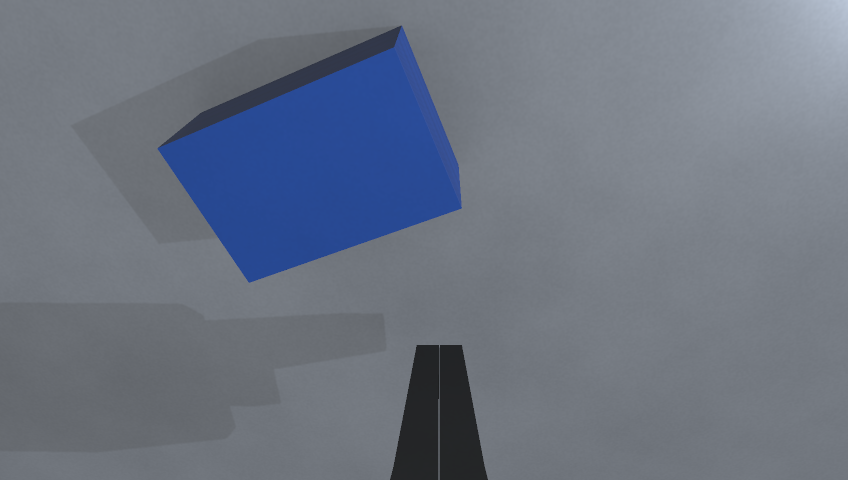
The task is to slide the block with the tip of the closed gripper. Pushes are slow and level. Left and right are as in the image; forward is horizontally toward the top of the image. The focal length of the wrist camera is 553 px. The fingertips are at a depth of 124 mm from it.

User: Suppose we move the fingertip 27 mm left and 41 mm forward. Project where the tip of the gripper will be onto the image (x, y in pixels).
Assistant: (297, 197)

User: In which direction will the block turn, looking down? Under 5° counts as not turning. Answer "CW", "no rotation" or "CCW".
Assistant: CW
